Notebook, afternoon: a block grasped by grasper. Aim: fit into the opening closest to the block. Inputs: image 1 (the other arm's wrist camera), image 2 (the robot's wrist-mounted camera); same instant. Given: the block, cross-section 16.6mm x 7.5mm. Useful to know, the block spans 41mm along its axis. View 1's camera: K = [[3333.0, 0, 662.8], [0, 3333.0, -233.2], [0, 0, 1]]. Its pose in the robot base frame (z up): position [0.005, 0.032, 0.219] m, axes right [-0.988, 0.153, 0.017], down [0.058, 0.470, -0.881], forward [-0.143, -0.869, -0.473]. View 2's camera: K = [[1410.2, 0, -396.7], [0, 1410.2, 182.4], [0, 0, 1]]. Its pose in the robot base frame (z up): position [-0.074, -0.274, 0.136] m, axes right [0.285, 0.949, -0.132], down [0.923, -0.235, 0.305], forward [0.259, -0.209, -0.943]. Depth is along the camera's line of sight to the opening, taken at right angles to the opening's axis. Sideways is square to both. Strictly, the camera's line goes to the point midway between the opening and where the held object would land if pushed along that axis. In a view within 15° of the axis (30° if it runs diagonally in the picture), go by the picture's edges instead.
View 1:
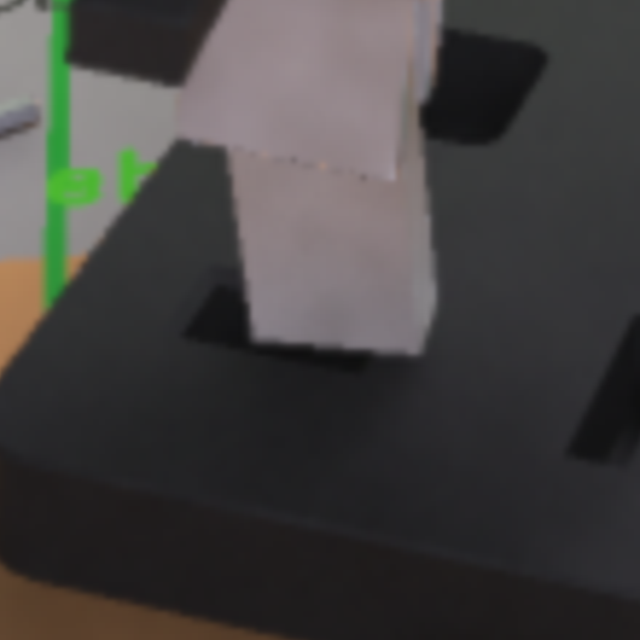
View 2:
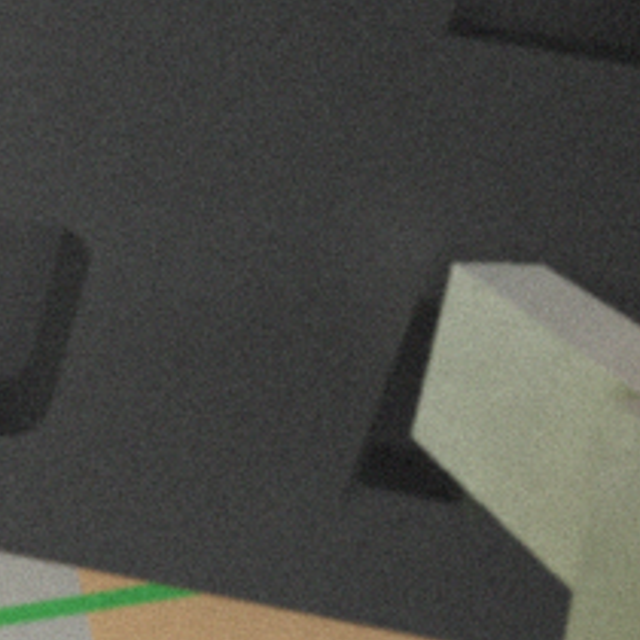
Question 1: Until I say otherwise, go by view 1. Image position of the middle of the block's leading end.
[346, 321]
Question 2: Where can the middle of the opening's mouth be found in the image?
[282, 317]
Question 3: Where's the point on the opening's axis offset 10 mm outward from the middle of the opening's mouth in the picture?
[279, 235]
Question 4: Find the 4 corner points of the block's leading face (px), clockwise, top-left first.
[273, 287], [436, 302], [420, 356], [254, 341]
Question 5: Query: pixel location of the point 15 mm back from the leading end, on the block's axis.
[332, 207]
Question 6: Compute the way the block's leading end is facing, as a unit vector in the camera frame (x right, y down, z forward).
[0.03, 0.82, 0.57]
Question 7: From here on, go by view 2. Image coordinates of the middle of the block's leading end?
[474, 351]
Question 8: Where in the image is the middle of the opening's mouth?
[448, 414]
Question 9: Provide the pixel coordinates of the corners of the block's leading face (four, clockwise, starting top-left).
[451, 261], [540, 263], [495, 436], [410, 434]
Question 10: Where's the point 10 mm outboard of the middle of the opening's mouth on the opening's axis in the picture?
[501, 470]
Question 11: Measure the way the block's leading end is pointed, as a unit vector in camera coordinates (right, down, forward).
[0.01, -0.34, 0.94]
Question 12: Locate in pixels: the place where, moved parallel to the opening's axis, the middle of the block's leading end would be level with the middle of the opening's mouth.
[469, 347]
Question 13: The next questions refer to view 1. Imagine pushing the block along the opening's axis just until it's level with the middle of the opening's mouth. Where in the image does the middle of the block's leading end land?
[346, 328]
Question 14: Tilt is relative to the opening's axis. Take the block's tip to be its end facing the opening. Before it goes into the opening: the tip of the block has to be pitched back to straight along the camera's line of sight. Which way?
Toward the lens
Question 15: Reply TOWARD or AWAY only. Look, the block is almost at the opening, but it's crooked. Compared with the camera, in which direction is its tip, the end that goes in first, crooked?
AWAY
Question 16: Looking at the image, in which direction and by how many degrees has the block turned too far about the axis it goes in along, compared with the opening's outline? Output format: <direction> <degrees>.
counterclockwise 7
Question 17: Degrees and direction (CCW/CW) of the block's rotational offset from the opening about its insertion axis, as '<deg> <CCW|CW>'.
7 CCW
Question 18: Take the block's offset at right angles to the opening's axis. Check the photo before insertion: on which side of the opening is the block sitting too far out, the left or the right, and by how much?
The right, 6.2 mm
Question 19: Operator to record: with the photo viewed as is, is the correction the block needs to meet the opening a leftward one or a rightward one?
Leftward
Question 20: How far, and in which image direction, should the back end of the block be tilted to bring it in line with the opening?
3° to the right
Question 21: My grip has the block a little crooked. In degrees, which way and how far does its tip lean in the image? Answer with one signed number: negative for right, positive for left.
-3°
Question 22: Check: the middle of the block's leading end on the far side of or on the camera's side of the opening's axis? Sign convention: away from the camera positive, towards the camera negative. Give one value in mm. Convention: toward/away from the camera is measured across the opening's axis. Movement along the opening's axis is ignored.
-2.2
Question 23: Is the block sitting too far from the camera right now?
No
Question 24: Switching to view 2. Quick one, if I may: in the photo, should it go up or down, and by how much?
Down, 5.2 mm
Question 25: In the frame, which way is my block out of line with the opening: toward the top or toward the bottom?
top
